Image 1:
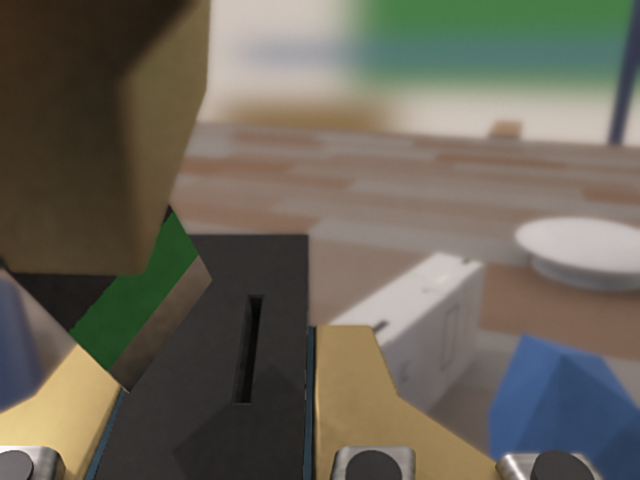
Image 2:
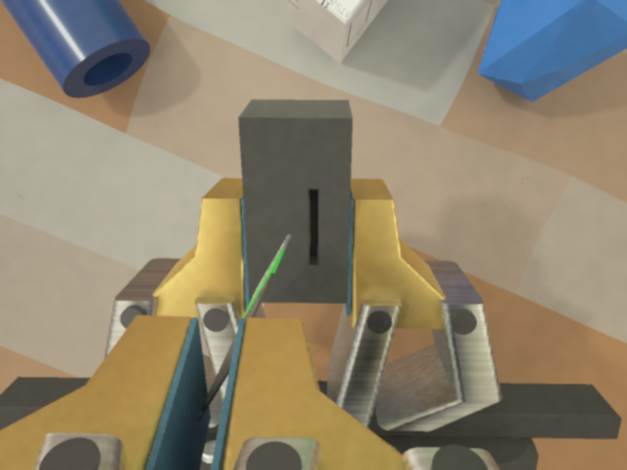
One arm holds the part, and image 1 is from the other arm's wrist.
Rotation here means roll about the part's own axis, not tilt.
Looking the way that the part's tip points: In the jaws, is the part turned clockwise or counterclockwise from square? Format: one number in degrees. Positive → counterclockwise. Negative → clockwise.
-25
